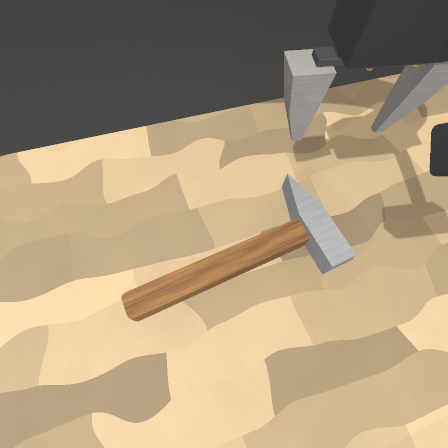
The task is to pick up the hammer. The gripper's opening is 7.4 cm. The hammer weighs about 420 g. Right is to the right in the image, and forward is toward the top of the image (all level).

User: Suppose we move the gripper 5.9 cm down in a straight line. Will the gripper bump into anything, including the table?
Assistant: Yes.
